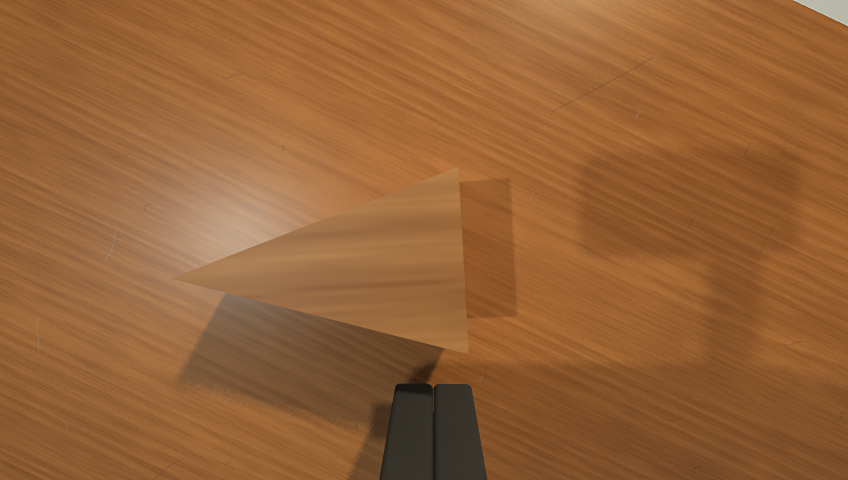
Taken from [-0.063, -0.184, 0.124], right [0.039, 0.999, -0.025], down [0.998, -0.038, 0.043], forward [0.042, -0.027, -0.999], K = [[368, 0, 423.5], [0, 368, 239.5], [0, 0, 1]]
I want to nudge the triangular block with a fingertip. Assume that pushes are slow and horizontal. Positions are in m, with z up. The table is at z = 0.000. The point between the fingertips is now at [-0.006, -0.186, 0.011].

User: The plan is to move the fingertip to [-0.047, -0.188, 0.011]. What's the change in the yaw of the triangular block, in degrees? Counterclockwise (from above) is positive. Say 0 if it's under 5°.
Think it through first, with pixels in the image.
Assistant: The push goes from [433, 405] to [421, 274].
In the image, it goes mostly up.
The center of mass is at [375, 260].
The push's line passes right of the center of mass.
Pushing up, right of the center of mass, turns it counterclockwise.
Answer: 29

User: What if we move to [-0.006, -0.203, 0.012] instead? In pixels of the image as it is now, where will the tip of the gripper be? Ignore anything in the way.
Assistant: [378, 408]
